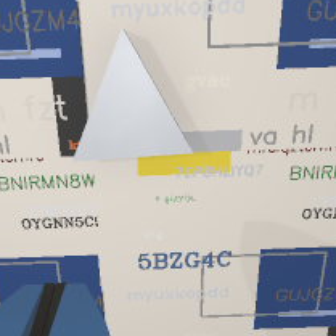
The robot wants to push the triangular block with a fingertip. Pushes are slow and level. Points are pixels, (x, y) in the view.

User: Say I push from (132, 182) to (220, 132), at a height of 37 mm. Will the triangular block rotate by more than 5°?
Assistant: Yes.
